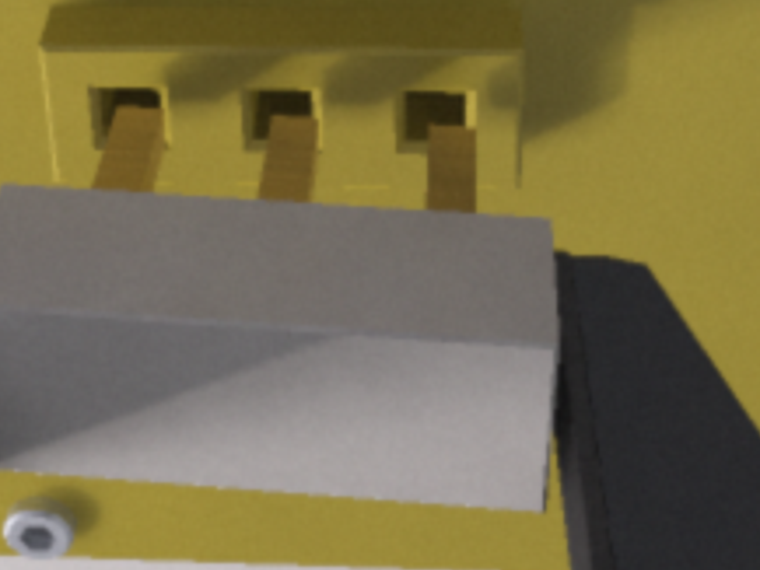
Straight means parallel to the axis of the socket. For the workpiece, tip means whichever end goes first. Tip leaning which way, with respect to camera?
Away from the camera.
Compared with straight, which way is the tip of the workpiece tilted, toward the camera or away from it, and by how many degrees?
Away from the camera, 5°
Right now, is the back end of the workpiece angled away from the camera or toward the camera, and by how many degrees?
Toward the camera, 5 degrees
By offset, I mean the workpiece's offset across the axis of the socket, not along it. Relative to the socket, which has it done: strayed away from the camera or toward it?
toward
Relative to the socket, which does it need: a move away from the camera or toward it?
away
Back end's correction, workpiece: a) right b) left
a
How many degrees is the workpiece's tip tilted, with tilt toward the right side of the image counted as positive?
2°
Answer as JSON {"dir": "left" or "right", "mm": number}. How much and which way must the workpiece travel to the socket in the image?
{"dir": "left", "mm": 1}
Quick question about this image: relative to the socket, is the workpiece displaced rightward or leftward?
It's displaced rightward.
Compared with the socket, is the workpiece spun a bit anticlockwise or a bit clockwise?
clockwise
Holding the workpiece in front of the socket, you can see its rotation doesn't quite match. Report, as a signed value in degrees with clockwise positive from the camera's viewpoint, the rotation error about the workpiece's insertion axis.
+2 degrees
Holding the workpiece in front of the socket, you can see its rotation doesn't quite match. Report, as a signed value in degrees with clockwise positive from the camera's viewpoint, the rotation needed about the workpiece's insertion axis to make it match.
-2 degrees
